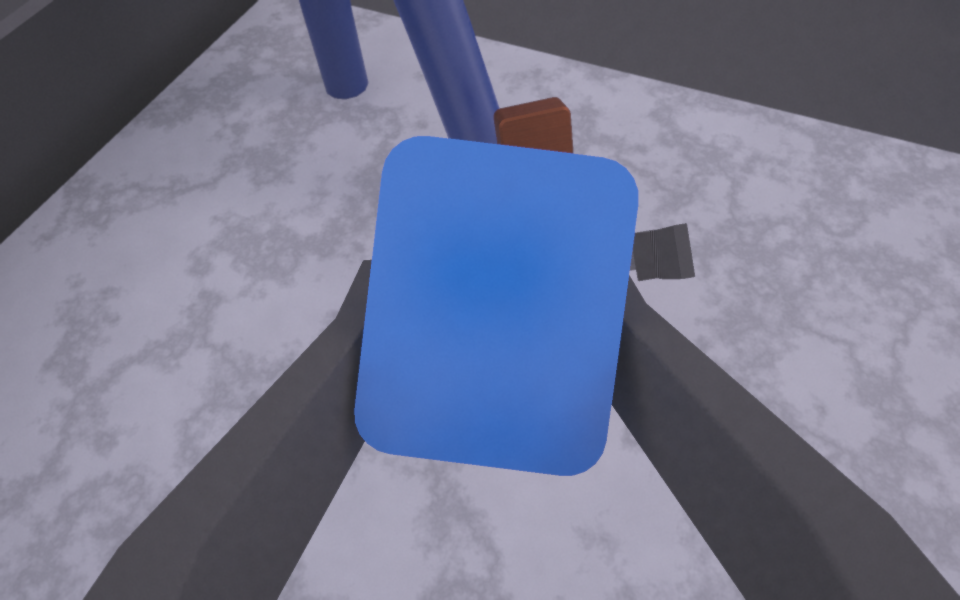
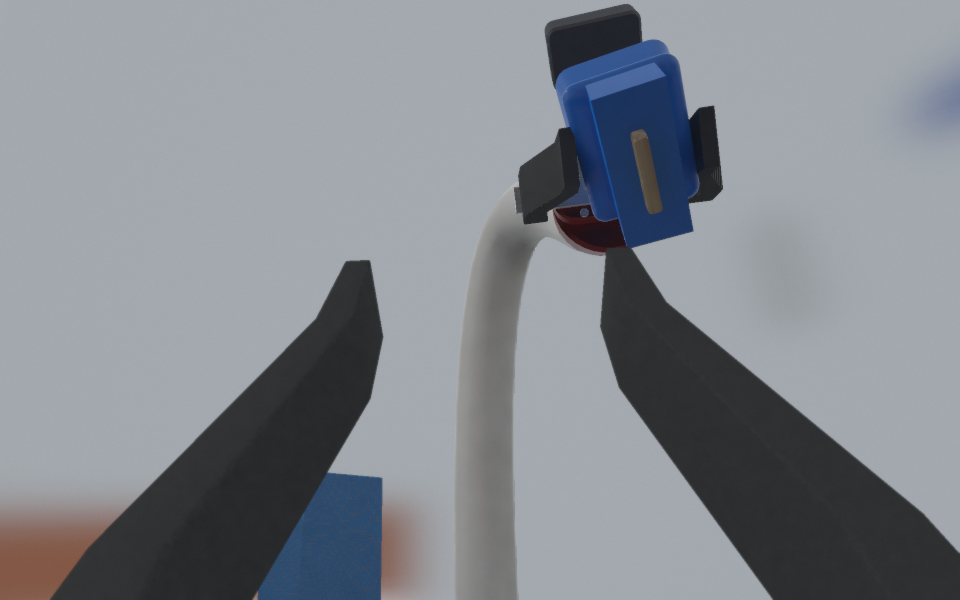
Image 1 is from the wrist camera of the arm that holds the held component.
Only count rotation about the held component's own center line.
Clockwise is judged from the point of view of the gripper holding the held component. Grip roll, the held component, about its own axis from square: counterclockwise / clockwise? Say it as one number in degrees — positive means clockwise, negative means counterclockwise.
10
